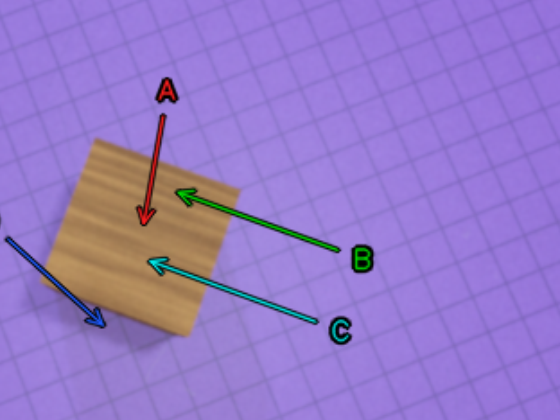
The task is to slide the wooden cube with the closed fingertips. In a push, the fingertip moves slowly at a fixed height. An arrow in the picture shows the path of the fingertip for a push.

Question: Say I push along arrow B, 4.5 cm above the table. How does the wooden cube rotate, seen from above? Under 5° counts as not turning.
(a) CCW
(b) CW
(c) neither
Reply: a

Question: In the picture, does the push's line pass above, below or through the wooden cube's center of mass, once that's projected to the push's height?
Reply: Above it

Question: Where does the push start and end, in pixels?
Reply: From [337, 250] to [178, 192]
